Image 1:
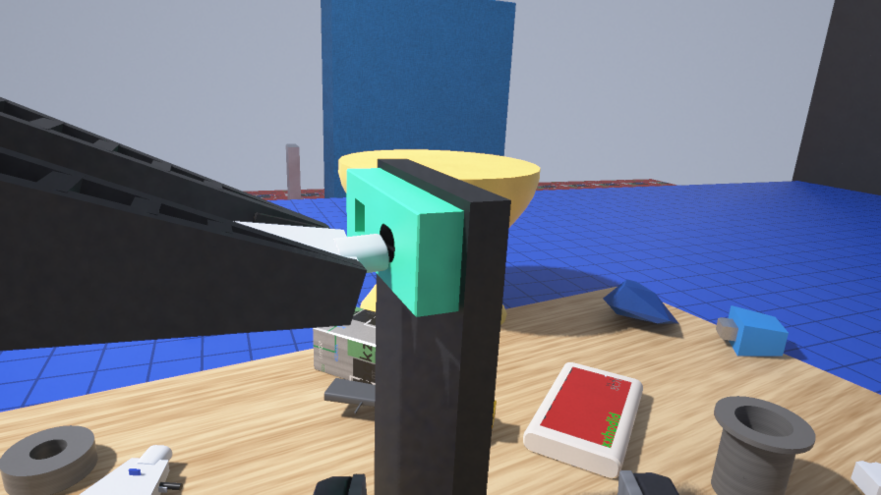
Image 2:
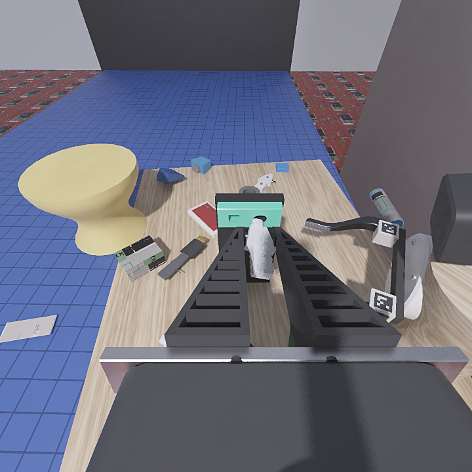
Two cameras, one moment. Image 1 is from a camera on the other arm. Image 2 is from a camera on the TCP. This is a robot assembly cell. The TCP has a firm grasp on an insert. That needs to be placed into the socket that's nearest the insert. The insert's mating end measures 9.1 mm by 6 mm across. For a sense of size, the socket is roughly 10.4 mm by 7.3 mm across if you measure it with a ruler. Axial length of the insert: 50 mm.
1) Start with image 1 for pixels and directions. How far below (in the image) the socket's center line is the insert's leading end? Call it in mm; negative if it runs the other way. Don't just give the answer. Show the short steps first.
Tip at (382, 251), socket at (386, 242)
Gap along the axis ≈ 0.3 mm
Pushed straight in, it lands at (383, 251)
Its miss has a component of 8.4 px down in the image
Scale that way ≈ 4.8 px/mm
Offset = 8.4 / 4.8 = 1.8 mm
So: 1.8
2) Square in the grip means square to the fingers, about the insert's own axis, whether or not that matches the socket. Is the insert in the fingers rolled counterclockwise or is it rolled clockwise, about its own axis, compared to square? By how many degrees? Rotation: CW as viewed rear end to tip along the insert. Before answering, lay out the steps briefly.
Across its tip, its midline runs from (381, 262) to (383, 240)
Square in the fingers, that would run from (382, 264) to (381, 238)
So it's rolled about 18° clockwise
So: Clockwise, 18°
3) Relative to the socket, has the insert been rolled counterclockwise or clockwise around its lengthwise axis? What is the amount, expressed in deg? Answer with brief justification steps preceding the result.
Across its tip, its midline runs from (381, 262) to (383, 240)
Matched to the socket, that would run from (382, 264) to (381, 238)
So it's rolled about 18° clockwise
So: Clockwise, 18°
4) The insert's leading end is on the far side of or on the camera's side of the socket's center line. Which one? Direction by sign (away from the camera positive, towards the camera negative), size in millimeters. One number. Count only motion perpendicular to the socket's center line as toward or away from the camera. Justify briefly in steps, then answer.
Image 1: tip at (382, 251), socket at (386, 242)
Image 2: tip at (257, 221), socket at (260, 218)
Let g be the gap along the axis, d the offset away from image 1's camera, and s the offset downward in image 1
s ≈ 1.7 mm
In image 1 it looks 1.1 mm out along the axis: 0.95 g + 0.3 d = 1.1
In image 2 it looks -2.4 mm across the axis (right is positive): -0.99 d + 0.16 s = -2.4
Solving: g = 0.3 mm, d = 2.7 mm
So: 2.7
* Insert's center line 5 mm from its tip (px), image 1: (359, 254)
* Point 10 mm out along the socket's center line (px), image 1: (338, 246)
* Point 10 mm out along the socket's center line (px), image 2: (261, 227)
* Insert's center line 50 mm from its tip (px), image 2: (262, 275)
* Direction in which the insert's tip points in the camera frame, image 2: [-0.01, -0.75, 0.66]
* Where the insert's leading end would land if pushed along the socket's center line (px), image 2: (257, 221)
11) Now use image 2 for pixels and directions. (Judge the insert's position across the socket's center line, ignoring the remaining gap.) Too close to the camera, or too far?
Too far.
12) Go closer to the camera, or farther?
Closer.
